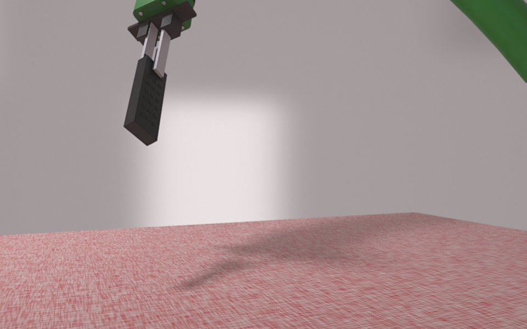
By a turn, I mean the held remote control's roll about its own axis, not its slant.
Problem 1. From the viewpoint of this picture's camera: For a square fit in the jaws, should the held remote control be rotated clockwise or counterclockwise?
clockwise
